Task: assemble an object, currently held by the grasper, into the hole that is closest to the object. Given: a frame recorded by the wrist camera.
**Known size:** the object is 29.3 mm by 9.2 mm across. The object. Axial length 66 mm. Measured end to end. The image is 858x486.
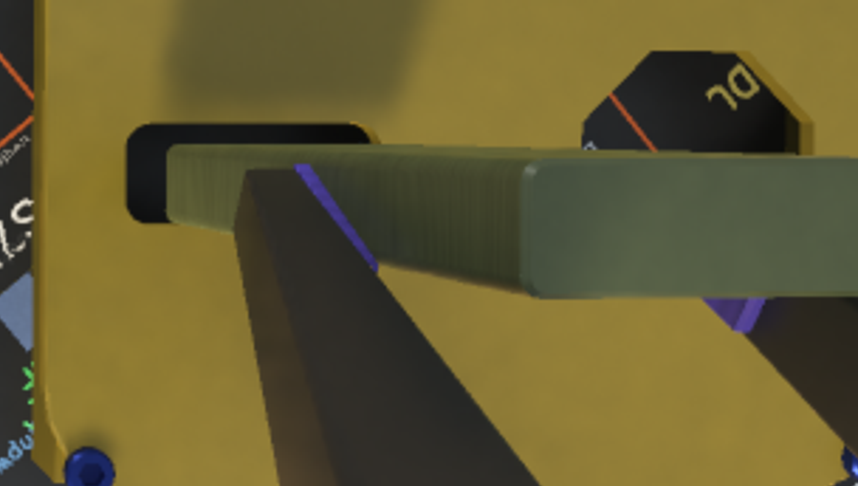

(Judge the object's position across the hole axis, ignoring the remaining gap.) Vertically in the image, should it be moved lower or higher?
Higher
